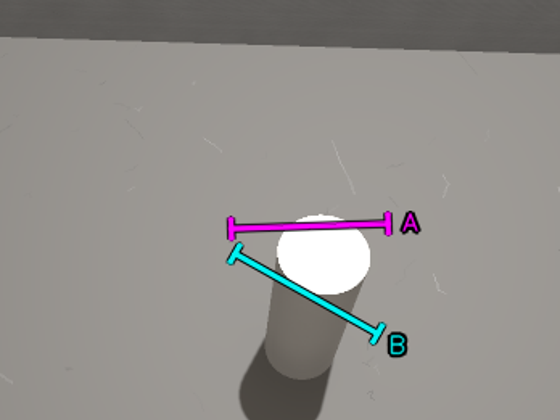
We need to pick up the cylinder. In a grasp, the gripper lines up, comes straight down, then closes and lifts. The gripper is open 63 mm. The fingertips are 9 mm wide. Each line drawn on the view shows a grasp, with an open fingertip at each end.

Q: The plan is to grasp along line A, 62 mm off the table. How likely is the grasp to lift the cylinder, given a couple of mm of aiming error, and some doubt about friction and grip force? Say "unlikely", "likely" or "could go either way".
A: unlikely
